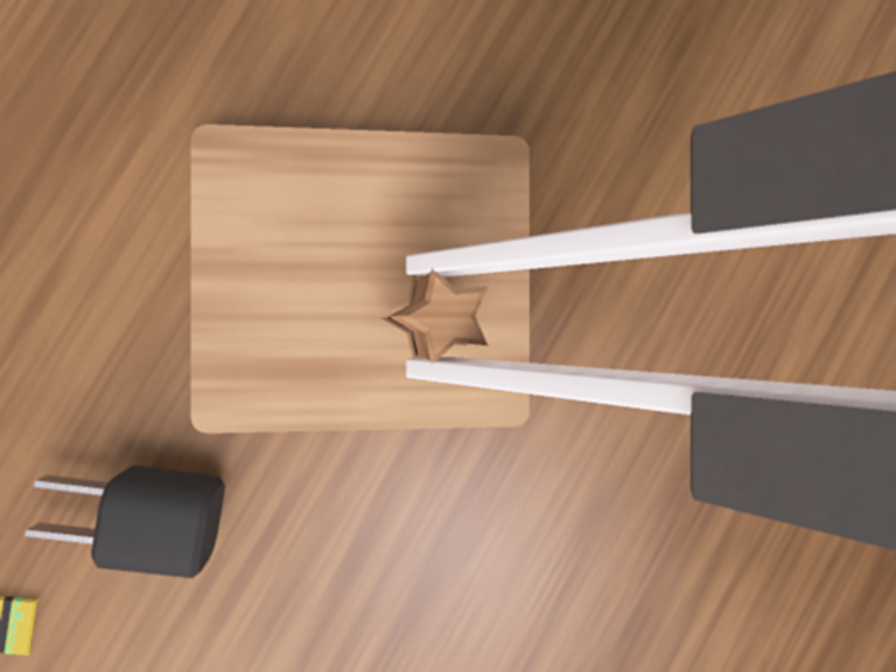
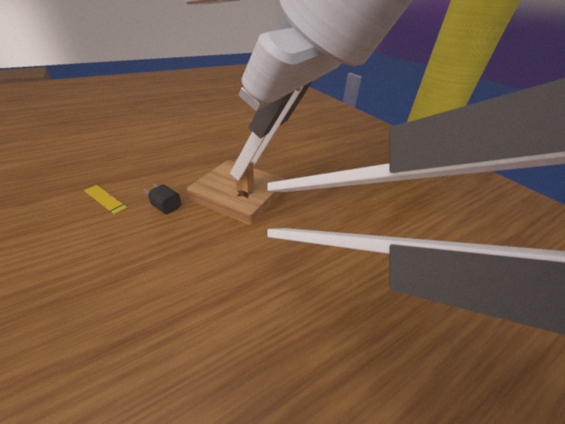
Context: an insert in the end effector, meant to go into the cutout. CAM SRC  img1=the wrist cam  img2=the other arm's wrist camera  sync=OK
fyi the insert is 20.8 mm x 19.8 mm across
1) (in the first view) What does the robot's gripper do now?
It's lined up and straight, so push it straight in.
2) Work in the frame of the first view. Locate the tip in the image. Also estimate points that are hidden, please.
[430, 317]
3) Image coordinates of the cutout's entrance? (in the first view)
[428, 317]
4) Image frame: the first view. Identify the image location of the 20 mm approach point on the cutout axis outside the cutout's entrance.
[436, 317]
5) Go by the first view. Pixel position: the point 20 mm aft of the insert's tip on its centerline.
[439, 316]
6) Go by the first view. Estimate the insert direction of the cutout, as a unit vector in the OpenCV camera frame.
[-0.12, 0.00, 0.99]
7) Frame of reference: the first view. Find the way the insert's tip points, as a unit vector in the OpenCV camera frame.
[-0.12, 0.00, 0.99]
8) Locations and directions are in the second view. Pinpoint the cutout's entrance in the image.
[244, 192]
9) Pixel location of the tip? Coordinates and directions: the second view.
[244, 188]
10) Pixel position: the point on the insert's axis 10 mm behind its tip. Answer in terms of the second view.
[244, 180]
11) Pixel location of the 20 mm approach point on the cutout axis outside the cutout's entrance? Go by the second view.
[243, 177]
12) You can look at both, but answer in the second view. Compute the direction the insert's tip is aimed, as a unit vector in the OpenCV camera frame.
[-0.04, 0.76, 0.64]
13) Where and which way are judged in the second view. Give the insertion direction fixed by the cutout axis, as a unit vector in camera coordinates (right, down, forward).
[-0.04, 0.76, 0.65]
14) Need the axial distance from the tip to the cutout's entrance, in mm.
6
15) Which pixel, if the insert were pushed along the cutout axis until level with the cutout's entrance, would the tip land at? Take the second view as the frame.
[244, 192]
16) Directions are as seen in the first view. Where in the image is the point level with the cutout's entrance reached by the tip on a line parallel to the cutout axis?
[428, 317]
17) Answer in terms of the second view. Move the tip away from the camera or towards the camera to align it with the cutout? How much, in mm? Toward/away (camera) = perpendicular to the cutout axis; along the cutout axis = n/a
0 mm
